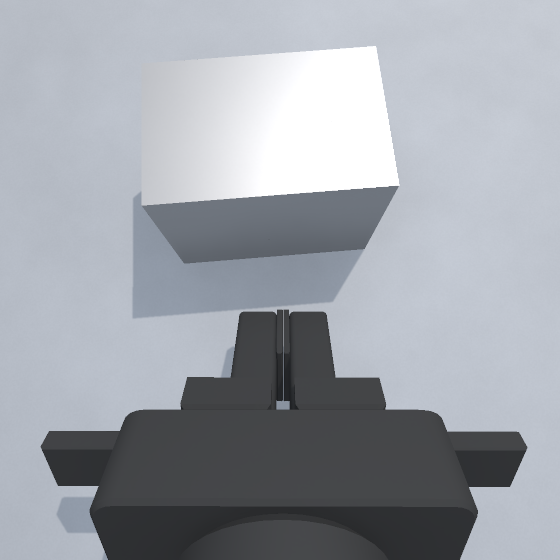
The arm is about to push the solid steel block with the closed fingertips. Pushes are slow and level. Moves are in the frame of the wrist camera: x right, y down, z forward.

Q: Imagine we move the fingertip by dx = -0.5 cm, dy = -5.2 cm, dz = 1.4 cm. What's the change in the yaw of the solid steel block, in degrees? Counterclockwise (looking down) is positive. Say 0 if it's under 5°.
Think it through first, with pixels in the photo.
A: The push goes from [283, 333] to [271, 203].
In the photo, it goes mostly up.
The center of mass is at [267, 168]. Projected to the push's height, it's at [268, 184].
The push's line passes through the center of mass.
Pushing up, through the center of mass, slides it with almost no turn.
Answer: 0

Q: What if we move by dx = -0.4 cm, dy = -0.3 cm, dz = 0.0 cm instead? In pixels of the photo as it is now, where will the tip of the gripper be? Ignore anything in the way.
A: [272, 324]

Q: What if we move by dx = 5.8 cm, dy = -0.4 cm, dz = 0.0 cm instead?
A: [433, 323]
